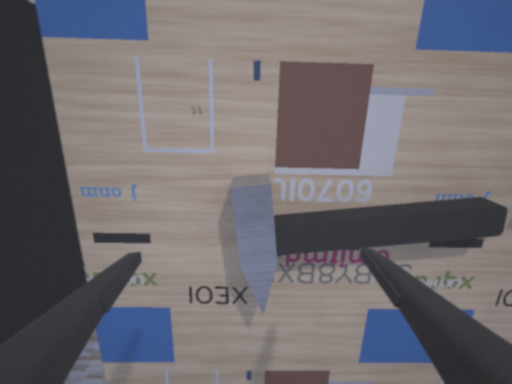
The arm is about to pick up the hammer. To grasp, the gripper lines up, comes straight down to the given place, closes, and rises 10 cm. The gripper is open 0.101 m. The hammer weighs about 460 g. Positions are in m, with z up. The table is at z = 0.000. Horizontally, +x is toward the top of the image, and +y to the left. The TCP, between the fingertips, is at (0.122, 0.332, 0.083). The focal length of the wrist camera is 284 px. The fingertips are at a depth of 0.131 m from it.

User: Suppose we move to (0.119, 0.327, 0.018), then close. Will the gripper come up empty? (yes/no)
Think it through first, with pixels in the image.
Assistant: Open fingertips: (184, 209) and (332, 207)
Their height above the table: 0.018 m
Way in: clear.
The fingers overlap it by 0.008 m from their tips.
Width at the pads: 0.025 m
Once gripped, the pads press on it head-on.
Weight: about 460 g
Center of mass: (268, 233), 0.024 m horizontally from the middle of where it's gripped
The pads can hold that.
Answer: no
